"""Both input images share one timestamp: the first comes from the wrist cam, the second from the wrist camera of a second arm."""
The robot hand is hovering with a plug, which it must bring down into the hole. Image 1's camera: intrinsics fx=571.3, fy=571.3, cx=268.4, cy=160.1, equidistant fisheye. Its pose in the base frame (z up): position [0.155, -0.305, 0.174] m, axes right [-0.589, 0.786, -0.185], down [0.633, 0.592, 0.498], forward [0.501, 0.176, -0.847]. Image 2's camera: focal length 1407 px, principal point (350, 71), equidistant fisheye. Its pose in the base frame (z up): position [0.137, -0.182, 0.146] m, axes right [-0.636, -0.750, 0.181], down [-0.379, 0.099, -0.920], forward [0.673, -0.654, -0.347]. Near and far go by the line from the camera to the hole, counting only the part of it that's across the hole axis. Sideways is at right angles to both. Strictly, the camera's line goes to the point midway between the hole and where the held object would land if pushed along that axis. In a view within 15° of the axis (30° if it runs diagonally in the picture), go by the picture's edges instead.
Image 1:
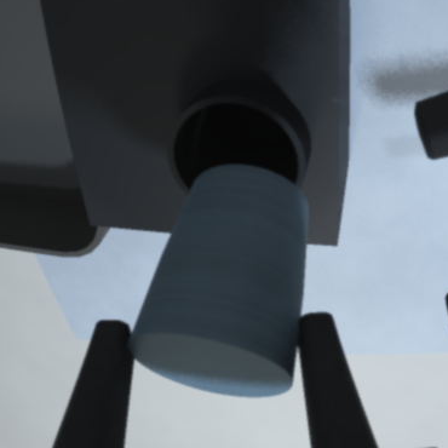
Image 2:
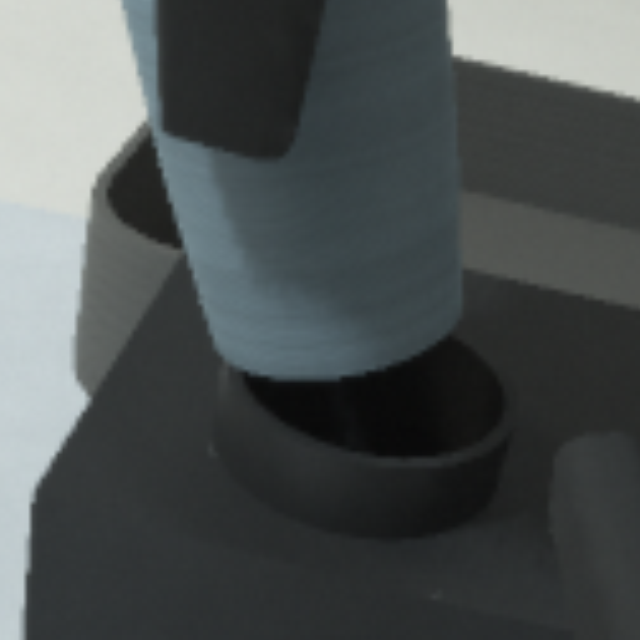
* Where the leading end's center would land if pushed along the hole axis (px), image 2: (321, 390)
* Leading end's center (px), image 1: (249, 203)
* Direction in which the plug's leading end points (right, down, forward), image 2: [0.14, 0.95, 0.28]
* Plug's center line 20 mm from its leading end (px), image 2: (309, 149)
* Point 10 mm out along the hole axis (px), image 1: (224, 183)
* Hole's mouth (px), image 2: (373, 376)
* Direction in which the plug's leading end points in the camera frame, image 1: [0.18, -0.75, 0.63]
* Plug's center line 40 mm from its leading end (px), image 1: (210, 363)
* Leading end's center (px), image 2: (337, 317)

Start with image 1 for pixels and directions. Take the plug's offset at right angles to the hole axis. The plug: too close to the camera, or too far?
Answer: Too far
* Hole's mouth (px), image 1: (234, 161)
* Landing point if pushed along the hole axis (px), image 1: (258, 180)

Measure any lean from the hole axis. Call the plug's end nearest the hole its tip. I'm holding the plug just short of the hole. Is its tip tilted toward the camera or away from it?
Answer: Toward the camera.

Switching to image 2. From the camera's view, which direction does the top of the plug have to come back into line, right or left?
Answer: Right

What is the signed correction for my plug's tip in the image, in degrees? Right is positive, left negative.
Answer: -18.9°
